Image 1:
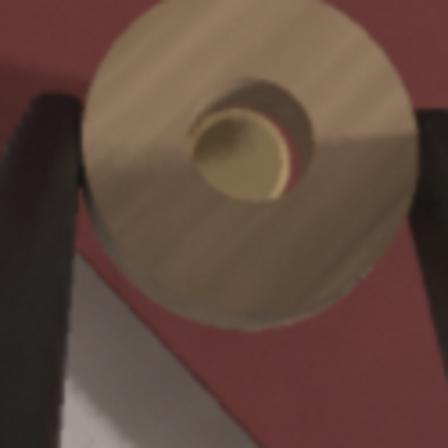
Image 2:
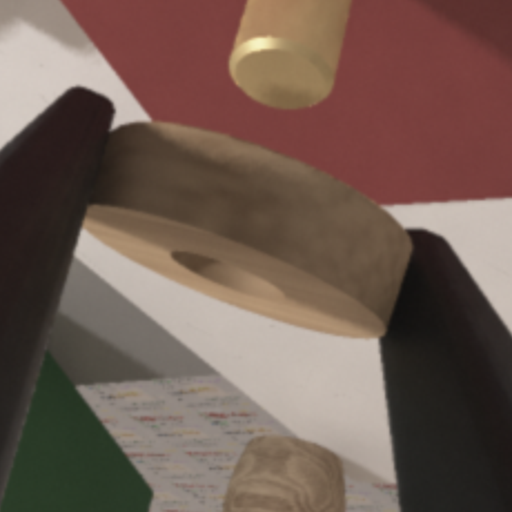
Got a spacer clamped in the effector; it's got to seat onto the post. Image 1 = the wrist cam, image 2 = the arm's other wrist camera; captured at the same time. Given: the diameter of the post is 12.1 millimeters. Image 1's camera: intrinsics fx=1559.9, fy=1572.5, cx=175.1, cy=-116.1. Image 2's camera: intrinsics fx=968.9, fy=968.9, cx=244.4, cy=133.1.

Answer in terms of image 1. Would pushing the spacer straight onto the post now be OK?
No. Swing the spacer's tail end 3° left and 18° down in the image, pivoting on its leading end. Shift the spacer 0.9 mm right. Then guide it straight on.

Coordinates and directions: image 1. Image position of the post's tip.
(237, 163)

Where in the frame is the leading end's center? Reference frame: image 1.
(240, 165)

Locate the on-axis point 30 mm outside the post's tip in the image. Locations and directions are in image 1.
(262, 168)

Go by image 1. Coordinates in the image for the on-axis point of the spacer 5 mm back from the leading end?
(246, 150)

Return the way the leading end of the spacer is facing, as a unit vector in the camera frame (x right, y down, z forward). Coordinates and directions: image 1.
[-0.09, 0.45, 0.89]

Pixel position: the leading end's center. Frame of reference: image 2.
(257, 196)

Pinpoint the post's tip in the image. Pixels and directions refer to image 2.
(279, 79)

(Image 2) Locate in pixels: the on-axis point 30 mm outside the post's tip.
(217, 317)

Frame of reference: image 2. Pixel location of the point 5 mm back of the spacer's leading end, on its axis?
(240, 240)

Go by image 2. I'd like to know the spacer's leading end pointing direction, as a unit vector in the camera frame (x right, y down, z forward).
[0.35, -0.88, 0.32]

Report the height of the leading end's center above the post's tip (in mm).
15.6

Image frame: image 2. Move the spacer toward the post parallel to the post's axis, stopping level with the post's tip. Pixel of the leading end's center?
(286, 83)

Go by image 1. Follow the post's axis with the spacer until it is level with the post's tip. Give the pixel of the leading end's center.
(229, 162)

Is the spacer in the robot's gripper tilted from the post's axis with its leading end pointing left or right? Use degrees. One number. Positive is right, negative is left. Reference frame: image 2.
6

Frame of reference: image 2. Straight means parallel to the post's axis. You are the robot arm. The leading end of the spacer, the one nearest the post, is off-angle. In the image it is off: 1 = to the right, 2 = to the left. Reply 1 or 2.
1
